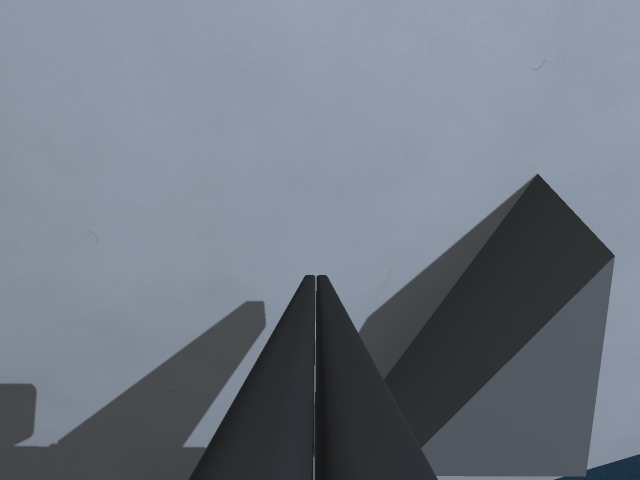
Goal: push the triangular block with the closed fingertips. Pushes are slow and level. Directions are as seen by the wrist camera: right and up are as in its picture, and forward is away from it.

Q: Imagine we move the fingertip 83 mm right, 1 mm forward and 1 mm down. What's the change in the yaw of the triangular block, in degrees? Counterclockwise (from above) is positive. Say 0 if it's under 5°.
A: -39
